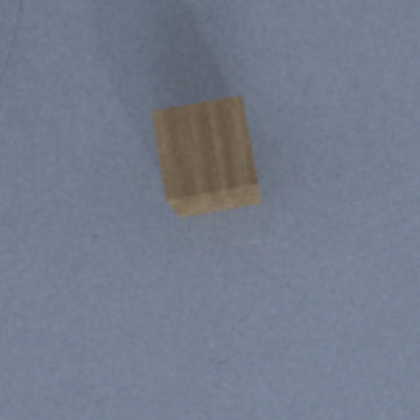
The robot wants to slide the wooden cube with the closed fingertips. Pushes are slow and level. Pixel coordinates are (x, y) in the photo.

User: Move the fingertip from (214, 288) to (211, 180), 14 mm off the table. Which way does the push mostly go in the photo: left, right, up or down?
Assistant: up

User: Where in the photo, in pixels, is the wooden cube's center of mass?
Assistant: (209, 159)

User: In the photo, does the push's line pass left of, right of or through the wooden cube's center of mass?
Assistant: Through it

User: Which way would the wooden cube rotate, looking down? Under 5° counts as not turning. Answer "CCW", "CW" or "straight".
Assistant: straight
